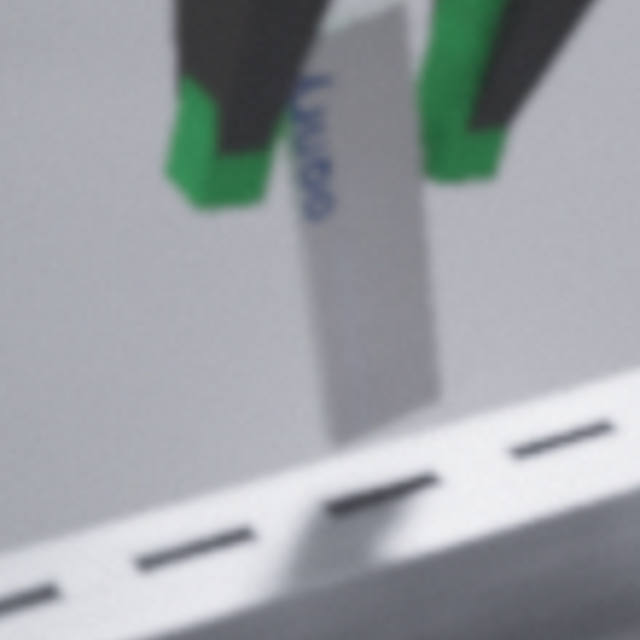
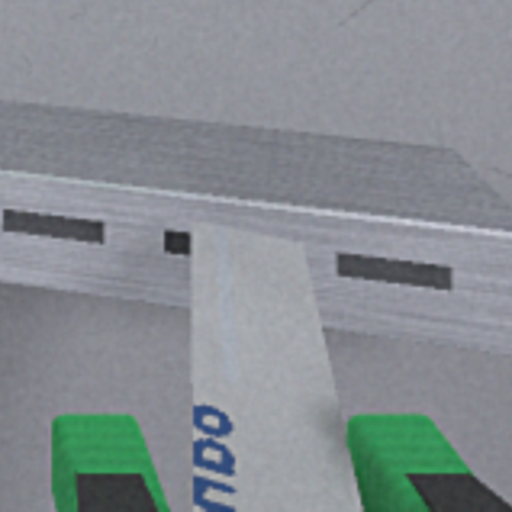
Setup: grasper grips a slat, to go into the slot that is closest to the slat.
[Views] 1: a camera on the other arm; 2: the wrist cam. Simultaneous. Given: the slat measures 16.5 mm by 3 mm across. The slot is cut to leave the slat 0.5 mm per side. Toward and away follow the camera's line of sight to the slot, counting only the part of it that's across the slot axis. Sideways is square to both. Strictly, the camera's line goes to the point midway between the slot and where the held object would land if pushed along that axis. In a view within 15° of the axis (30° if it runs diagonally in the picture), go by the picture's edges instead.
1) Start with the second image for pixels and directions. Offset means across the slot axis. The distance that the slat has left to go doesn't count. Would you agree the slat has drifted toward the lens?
Yes
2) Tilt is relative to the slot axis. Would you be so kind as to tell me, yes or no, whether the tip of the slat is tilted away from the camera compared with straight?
Yes
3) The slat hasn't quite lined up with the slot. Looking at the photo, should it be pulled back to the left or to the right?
It should be pulled back to the left.
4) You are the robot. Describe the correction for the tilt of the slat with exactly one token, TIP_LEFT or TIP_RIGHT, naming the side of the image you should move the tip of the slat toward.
TIP_LEFT
